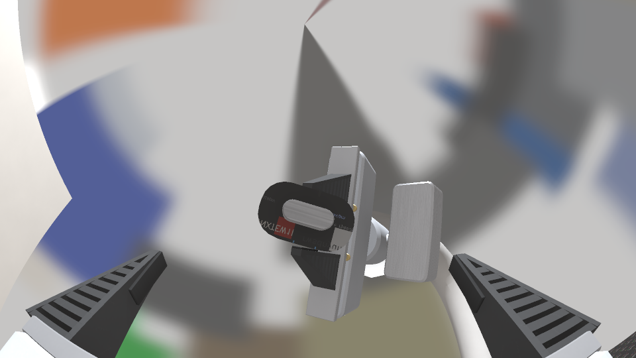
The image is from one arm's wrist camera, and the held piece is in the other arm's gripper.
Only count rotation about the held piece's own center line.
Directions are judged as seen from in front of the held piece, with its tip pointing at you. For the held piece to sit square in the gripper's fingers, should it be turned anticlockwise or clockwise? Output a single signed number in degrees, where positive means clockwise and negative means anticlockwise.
-7
